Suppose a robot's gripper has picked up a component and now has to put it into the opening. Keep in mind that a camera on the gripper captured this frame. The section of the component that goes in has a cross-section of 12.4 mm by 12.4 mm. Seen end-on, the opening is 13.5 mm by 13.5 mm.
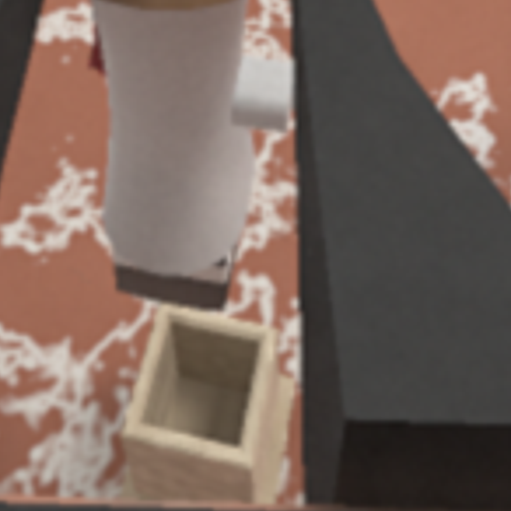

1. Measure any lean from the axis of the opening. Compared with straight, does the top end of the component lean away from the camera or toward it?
away

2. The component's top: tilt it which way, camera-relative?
Toward the camera.

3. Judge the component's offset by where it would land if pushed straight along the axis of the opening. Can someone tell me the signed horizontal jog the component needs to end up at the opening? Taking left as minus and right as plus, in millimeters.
+0.8 mm

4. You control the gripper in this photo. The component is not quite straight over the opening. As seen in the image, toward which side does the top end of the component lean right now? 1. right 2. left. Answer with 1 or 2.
1

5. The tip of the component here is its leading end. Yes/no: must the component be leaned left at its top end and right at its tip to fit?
yes

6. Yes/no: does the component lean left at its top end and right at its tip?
no
